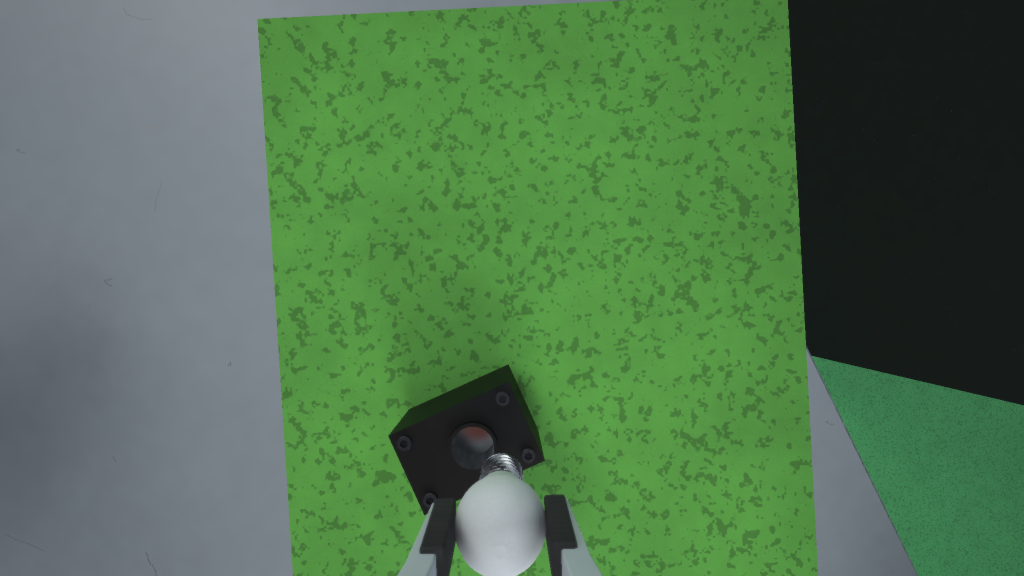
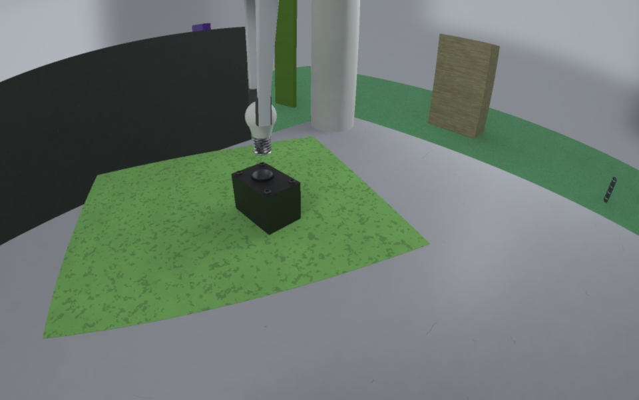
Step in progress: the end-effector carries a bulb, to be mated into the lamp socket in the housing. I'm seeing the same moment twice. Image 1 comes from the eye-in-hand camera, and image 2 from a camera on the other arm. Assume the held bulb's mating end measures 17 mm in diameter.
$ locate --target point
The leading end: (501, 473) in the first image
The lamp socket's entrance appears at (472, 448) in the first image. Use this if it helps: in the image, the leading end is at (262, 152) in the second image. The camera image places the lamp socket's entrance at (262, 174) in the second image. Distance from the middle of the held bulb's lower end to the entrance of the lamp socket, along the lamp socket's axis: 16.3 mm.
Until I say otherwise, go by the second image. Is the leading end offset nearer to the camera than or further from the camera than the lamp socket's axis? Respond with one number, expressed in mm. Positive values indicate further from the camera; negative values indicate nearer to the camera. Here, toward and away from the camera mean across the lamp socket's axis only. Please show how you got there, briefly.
The second image: leading end at (262, 152), lamp socket at (262, 174)
The first image: leading end at (501, 473), lamp socket at (472, 448)
Let g be the gap along the axis, d the offset away from the second image's camera, and s the offset to the right in the second image
s ≈ 1.6 mm
In the second image it looks 20.4 mm out along the axis: 0.89 g + 0.46 d = 20.4
In the first image it looks 13.1 mm across the axis (right is positive): 1.0 d + 0.05 s = 13.1
Solving: g = 16.2 mm, d = 13.0 mm
=> 13.0
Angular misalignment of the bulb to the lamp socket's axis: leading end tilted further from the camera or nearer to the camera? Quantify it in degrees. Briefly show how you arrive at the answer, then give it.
If it were straight, the bulb would be seen about 66° from end-on
It's seen about 66° from end-on
Its tail end leans 66 - 66 = 0°
=> 0 deg
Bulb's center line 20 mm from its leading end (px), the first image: (501, 499)
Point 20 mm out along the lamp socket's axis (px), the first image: (468, 468)
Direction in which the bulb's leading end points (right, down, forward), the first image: [-0.01, -0.01, 1.00]
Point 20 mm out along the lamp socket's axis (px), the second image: (261, 154)
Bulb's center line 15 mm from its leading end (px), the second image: (261, 137)
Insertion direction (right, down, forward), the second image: [-0.02, 0.84, 0.54]
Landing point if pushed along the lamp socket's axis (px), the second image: (263, 167)
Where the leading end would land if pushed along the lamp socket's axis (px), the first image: (502, 456)
